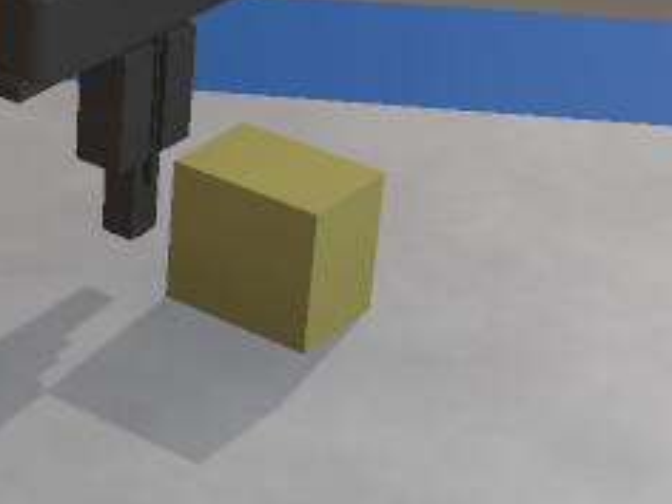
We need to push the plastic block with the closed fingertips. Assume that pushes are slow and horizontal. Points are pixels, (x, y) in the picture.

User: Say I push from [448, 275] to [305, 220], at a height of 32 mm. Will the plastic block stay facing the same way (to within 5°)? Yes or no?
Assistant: Yes
